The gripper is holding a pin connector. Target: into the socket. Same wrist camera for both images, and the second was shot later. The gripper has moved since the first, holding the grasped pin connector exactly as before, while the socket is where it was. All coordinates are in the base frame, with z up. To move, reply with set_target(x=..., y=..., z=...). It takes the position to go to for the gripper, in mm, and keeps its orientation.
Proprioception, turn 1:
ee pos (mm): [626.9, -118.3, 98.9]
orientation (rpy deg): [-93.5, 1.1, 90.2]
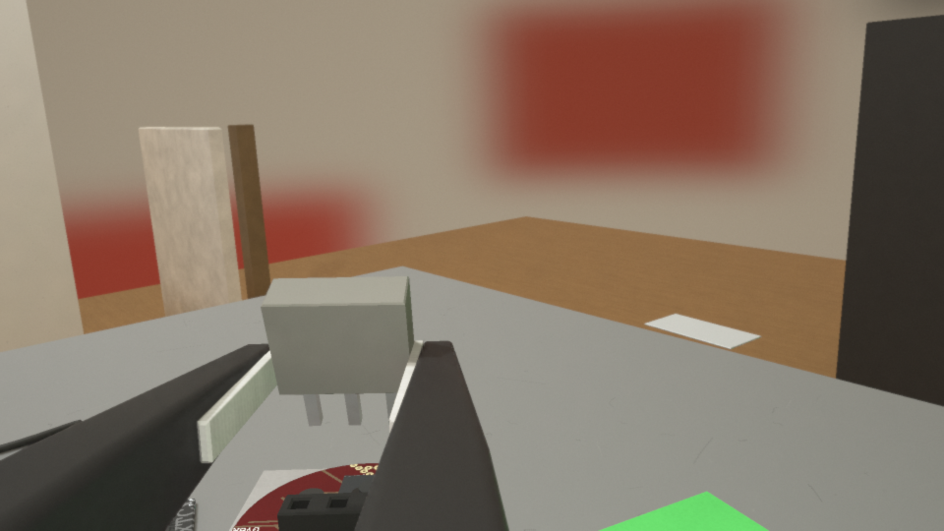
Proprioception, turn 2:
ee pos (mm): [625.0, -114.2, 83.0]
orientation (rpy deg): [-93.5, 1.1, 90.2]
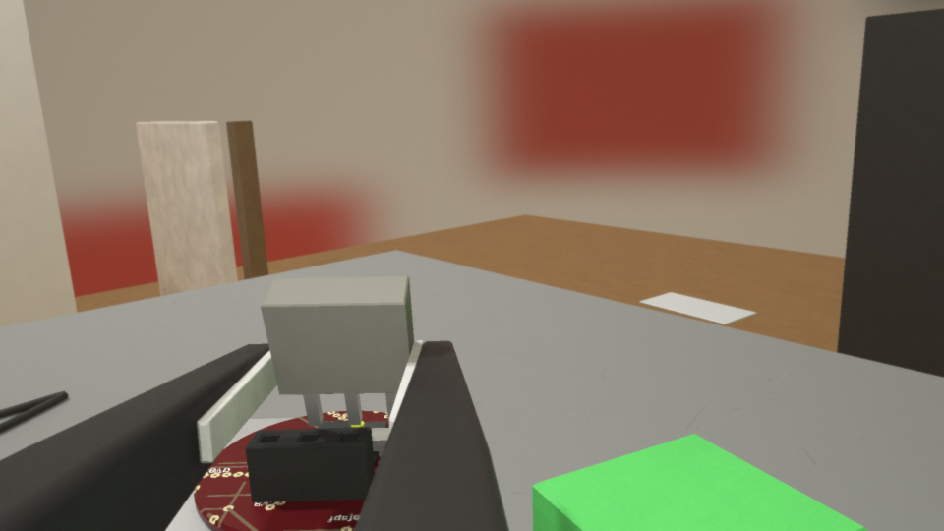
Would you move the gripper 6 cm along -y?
set_target(x=625.0, y=-174.2, z=83.0)

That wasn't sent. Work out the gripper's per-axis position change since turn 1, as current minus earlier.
[-1.9, 4.1, -15.9]

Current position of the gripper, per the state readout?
[625.0, -114.2, 83.0]

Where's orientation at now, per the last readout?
[-93.5, 1.1, 90.2]
